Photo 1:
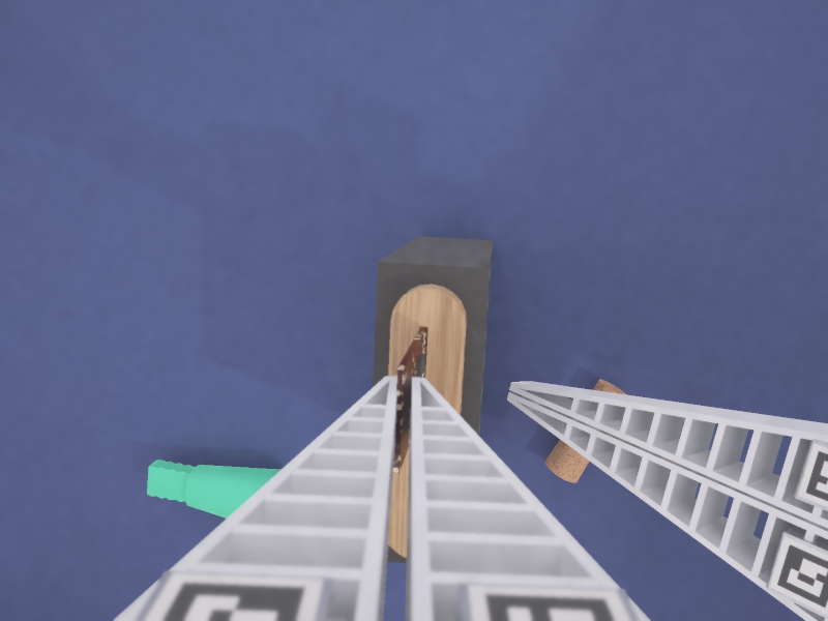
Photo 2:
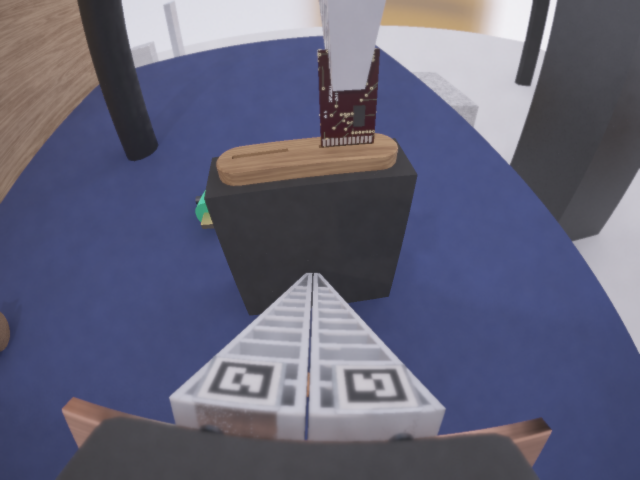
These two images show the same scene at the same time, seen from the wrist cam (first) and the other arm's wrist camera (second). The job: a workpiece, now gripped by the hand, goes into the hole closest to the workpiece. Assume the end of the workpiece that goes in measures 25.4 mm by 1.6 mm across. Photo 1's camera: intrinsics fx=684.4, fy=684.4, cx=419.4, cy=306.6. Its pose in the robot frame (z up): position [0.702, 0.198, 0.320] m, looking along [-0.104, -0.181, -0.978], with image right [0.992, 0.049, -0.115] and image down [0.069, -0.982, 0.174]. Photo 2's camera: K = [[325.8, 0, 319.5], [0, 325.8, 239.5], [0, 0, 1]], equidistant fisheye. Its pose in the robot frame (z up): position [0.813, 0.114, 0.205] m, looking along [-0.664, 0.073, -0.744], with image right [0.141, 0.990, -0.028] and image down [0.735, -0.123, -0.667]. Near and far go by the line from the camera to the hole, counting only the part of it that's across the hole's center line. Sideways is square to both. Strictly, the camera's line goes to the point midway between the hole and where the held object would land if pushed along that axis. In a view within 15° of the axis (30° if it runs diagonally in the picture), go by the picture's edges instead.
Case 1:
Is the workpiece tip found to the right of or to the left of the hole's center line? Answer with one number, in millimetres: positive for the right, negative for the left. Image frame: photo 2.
0.5
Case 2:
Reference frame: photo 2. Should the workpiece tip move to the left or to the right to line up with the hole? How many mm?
0.5 mm left
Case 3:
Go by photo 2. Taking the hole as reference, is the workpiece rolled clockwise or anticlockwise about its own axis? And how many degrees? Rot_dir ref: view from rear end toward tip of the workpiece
0°
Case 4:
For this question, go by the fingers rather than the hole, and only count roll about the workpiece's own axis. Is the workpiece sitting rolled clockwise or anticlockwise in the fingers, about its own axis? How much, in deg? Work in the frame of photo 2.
0°
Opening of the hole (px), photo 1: (421, 370)
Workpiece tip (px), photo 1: (421, 368)
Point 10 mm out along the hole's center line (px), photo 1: (417, 379)
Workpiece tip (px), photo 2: (347, 143)
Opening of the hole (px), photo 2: (346, 144)
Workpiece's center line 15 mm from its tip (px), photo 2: (348, 115)
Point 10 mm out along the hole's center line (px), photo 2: (347, 125)
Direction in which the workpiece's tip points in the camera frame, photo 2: [0.03, 0.67, 0.74]
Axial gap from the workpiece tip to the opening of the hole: 0.2 mm
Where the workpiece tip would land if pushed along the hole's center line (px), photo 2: (347, 144)
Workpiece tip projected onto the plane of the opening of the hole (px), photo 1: (421, 368)
